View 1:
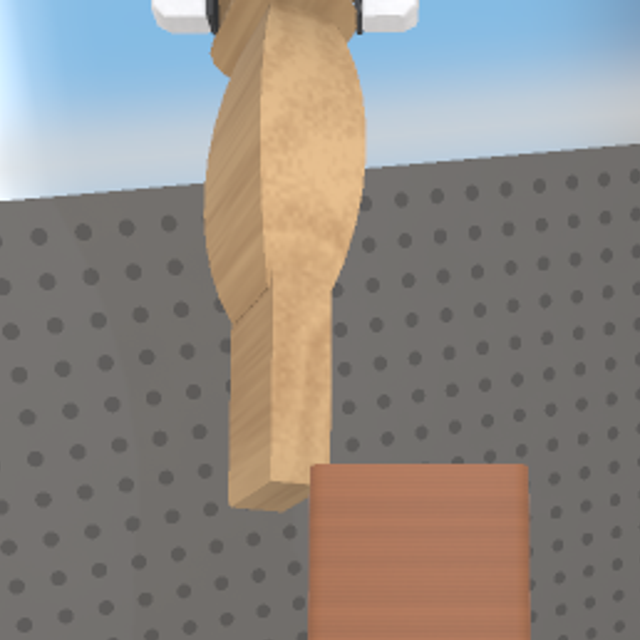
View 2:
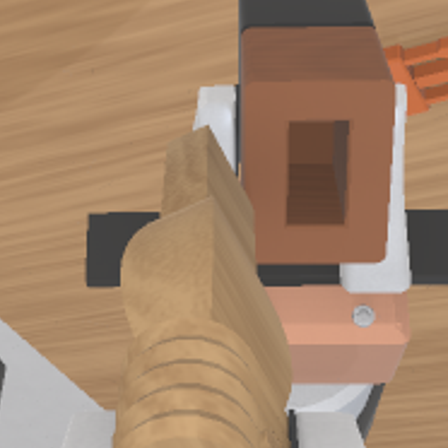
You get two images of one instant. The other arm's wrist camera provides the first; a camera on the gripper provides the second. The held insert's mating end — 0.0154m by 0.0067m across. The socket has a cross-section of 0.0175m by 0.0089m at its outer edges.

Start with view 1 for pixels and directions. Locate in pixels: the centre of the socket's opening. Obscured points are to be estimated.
[419, 497]
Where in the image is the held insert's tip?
[277, 497]
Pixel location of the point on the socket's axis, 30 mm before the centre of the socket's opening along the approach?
[419, 241]
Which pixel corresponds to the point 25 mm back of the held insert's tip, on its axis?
[279, 284]
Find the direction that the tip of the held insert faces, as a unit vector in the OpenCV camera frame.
[0.00, 0.99, -0.14]
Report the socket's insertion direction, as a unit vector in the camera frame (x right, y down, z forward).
[0.00, 0.99, -0.14]
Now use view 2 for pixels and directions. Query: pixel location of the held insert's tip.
[211, 172]
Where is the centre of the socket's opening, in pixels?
[317, 175]
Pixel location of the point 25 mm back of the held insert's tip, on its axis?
[209, 258]
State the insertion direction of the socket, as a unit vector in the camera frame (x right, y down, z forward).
[0.03, -0.46, 0.89]
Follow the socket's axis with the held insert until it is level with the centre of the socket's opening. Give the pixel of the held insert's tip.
[211, 172]
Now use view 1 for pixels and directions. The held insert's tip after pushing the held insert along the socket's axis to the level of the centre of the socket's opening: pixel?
[277, 498]
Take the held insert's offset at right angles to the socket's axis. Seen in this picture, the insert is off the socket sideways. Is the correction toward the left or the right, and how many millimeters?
Toward the right, 16 mm
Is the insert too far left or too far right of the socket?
left
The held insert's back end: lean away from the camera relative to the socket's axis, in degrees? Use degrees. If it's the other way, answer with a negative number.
0
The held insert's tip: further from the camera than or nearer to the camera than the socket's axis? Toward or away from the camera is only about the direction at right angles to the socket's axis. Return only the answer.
further
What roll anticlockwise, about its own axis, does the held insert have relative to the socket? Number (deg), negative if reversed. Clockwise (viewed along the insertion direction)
25
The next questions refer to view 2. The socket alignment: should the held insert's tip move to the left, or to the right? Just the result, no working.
right
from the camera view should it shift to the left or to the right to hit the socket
to the right
